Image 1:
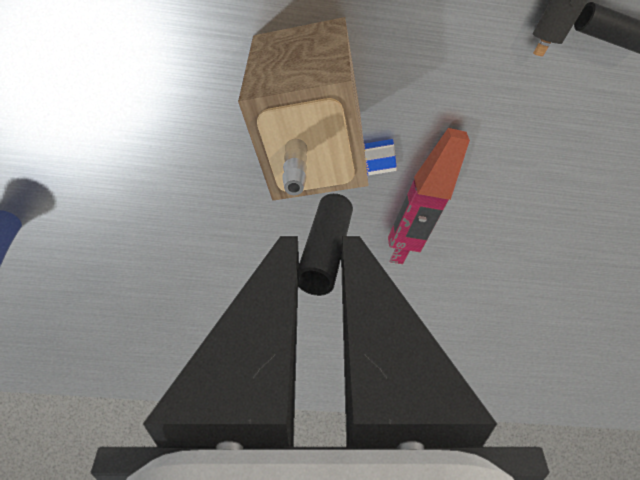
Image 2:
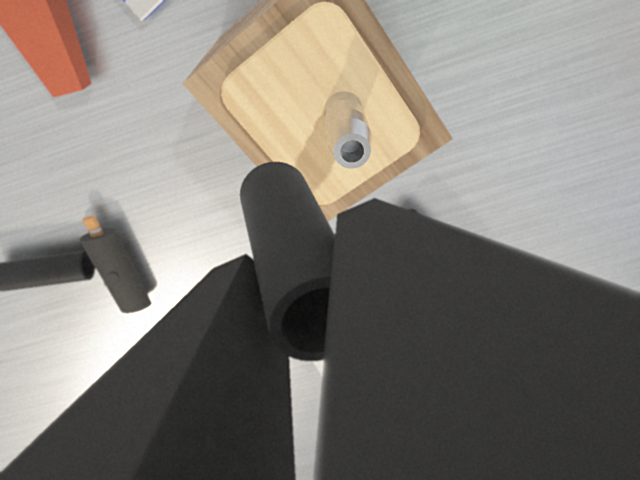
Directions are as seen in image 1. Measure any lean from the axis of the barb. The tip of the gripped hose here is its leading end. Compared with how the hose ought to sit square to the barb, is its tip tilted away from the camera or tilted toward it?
Away from the camera
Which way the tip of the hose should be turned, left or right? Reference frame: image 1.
It should be turned to the left.
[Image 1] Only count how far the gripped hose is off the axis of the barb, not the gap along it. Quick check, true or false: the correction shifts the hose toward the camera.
True
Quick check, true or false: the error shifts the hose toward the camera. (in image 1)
False
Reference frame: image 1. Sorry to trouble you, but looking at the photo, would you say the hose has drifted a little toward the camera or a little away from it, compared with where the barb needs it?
away
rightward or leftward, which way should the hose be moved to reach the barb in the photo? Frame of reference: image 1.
leftward
